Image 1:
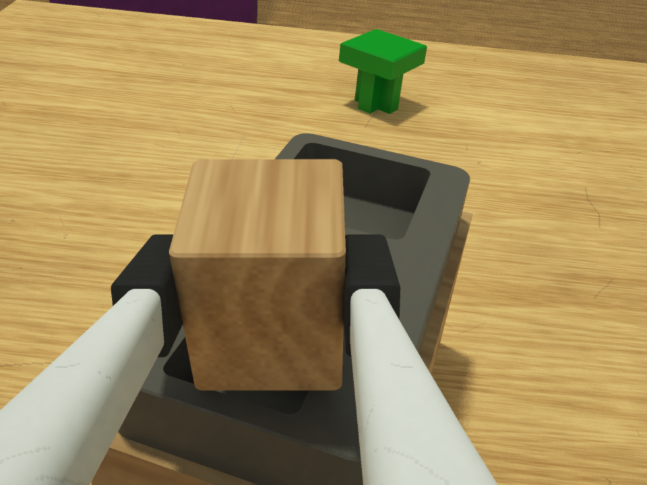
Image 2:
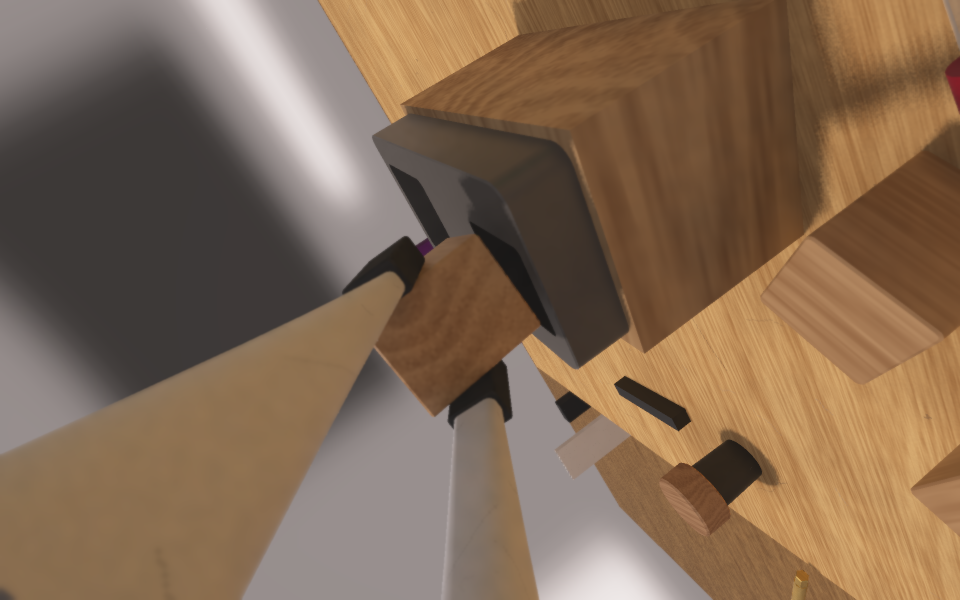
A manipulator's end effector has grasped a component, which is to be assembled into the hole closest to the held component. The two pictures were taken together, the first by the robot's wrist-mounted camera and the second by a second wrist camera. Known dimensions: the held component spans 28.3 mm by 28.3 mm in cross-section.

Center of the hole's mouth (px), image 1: (255, 344)
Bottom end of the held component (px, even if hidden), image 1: (272, 336)
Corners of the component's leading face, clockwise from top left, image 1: (214, 290), (337, 290), (339, 389), (196, 389)
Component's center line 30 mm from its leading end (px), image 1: (264, 222)
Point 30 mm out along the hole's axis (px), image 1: (258, 231)
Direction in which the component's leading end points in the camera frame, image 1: [0.00, 0.77, 0.64]
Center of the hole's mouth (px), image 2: (511, 277)
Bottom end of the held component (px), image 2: (491, 278)
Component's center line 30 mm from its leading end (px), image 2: (402, 351)
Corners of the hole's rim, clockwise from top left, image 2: (467, 219), (517, 249), (558, 339), (507, 298)
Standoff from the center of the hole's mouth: 5.4 mm
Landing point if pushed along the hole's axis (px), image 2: (508, 267)
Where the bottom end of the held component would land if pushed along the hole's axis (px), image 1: (271, 354)

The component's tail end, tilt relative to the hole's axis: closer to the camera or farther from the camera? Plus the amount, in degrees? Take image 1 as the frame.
Closer, 3 degrees

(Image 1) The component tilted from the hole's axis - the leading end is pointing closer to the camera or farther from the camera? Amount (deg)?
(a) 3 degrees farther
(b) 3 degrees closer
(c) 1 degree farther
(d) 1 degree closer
a

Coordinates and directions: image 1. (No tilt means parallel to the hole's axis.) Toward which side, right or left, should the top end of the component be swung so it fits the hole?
right

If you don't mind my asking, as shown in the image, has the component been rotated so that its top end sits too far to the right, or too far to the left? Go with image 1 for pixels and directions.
Its top end sits 5° too far to the left.

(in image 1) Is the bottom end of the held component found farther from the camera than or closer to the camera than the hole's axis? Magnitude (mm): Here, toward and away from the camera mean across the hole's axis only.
Closer, 2.9 mm

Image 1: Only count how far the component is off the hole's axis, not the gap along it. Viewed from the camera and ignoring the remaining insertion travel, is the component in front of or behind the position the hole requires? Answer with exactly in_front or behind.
in_front

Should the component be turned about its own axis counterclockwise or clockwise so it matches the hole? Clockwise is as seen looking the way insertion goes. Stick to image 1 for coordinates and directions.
Clockwise
